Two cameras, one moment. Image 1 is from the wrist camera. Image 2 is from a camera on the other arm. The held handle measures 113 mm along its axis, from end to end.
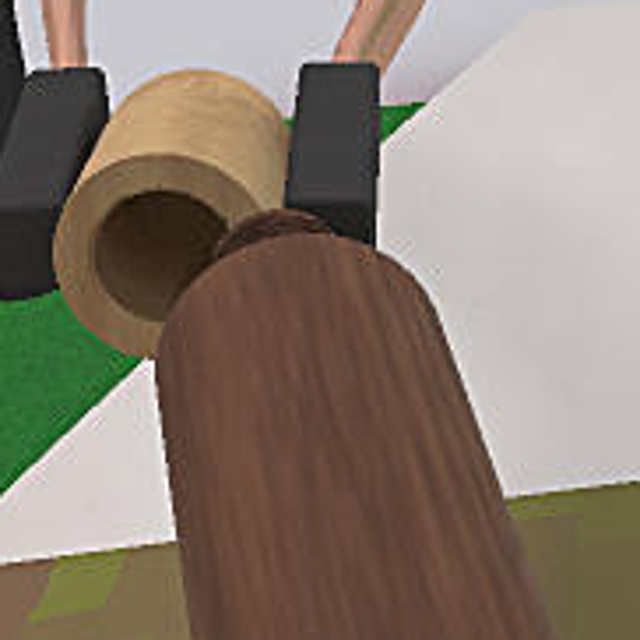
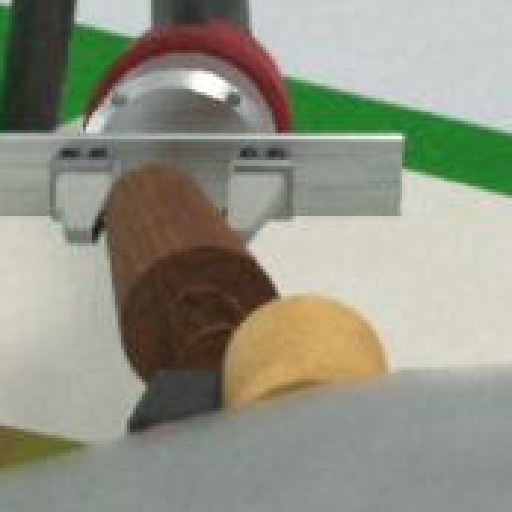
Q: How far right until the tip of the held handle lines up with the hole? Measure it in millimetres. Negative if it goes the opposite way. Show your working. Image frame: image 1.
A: Tip at [276, 269], hole at [164, 260]
Gap along the axis ≈ 1.5 mm
Pushed straight in, it lands at [277, 263]
Its miss has a component of 110.6 px right
Scale that way ≈ 8.7 px/mm
Offset = 110.6 / 8.7 = 12.7 mm
Answer: -12.7
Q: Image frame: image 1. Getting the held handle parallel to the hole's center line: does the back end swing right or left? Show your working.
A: Tip at [276, 269]
50 mm back along its center line: [336, 510]
If it were straight, that would be at [231, 493]
The difference has a component of 106.5 px right
At about 11.14 px/mm, that's 106.5 / 11.14 = 9.6 mm
Its back end leans asin(9.6 / 50) = 11° that way, so its tip points left
Answer: left
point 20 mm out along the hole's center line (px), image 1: [137, 335]
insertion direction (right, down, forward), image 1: [0.00, -0.53, 0.85]
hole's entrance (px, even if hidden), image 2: [304, 371]
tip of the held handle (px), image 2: [223, 371]
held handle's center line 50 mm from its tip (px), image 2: [185, 284]
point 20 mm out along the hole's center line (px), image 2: [300, 325]
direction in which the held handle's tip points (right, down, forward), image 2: [0.19, 0.19, -0.96]
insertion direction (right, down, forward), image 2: [0.00, 0.23, -0.97]
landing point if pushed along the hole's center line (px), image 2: [222, 375]
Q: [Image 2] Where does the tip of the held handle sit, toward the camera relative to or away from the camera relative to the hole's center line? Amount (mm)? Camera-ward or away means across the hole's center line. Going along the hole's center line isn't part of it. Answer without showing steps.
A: away, 0.6 mm
